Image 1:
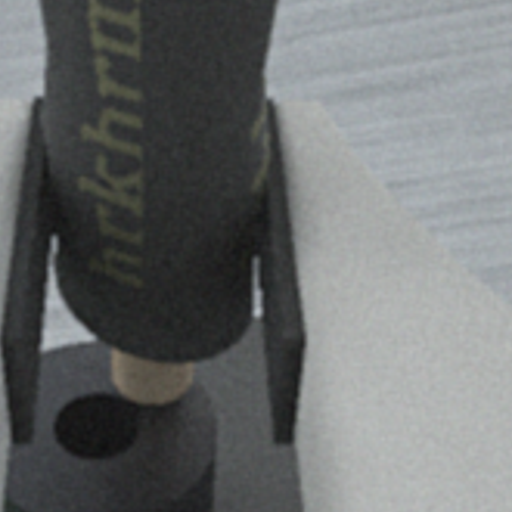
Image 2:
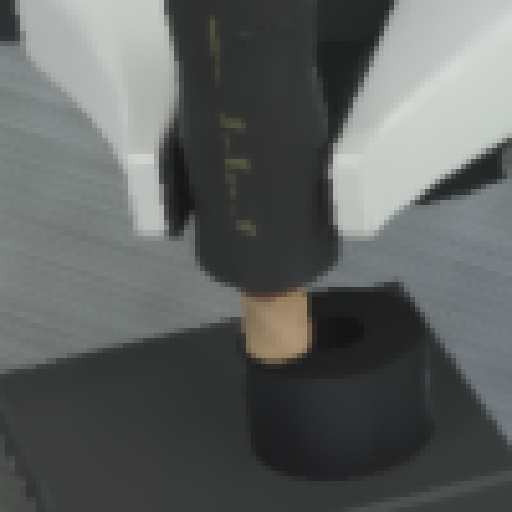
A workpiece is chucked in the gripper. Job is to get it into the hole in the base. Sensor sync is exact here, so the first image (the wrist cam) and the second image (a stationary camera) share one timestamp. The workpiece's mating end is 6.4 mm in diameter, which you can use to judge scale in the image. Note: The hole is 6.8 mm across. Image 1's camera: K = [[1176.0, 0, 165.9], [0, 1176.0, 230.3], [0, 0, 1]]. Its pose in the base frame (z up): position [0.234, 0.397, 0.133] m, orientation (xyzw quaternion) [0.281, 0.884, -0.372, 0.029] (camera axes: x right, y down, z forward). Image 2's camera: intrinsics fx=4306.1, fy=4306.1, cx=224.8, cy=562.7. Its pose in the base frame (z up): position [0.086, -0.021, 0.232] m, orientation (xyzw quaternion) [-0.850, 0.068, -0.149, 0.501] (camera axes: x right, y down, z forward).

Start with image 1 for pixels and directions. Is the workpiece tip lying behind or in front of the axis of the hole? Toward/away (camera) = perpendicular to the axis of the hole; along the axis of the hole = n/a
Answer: behind
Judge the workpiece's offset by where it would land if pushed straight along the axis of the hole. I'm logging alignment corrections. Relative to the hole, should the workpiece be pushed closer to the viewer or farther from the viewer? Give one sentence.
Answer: It should be pushed closer to the viewer.
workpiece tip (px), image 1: [152, 374]
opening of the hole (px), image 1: [97, 425]
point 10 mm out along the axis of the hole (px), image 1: [93, 332]
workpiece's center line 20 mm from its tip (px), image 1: [153, 177]
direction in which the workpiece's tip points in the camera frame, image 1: [-0.01, 0.75, 0.66]
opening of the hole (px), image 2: [330, 332]
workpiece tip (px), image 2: [278, 345]
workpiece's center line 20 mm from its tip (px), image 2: [257, 162]
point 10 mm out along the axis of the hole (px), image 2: [320, 244]
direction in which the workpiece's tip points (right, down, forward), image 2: [0.11, 0.85, 0.51]
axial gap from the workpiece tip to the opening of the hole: 1 mm
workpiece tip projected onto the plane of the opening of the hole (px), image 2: [279, 354]
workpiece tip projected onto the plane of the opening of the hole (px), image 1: [152, 383]
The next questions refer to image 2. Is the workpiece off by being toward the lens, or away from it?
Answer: Toward the lens, 3 mm.
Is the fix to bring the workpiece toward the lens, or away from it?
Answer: Away from the lens, 3 mm.
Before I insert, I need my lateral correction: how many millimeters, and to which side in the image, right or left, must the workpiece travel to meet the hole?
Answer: 5 mm, right
